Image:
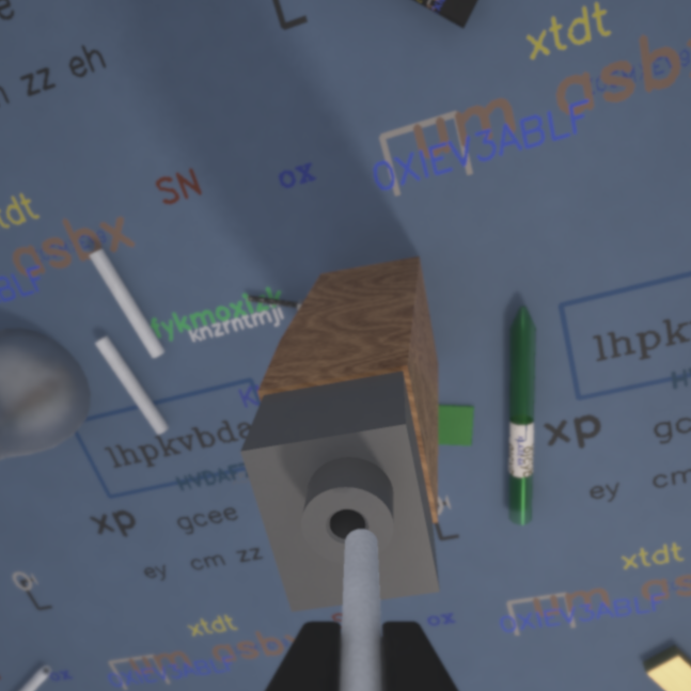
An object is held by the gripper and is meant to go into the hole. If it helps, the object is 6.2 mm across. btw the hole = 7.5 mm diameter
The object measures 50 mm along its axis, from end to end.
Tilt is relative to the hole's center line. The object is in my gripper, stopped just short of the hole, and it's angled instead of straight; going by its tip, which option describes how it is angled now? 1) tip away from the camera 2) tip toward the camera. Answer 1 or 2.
1

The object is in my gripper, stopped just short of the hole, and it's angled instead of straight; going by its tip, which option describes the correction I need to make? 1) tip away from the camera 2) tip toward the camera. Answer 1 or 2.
2

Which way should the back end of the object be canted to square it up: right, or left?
It should be canted left.

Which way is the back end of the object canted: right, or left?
It's canted right.

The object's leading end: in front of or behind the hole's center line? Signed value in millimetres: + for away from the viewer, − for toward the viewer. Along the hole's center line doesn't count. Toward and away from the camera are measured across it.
-3.6

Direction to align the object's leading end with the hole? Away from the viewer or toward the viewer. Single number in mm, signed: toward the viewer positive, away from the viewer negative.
-3.6
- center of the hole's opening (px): (347,526)
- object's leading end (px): (361,543)
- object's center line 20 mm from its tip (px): (361,615)
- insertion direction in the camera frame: [0.03, -0.40, 0.92]
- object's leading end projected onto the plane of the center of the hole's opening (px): (363,513)
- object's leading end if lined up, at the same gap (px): (344,556)
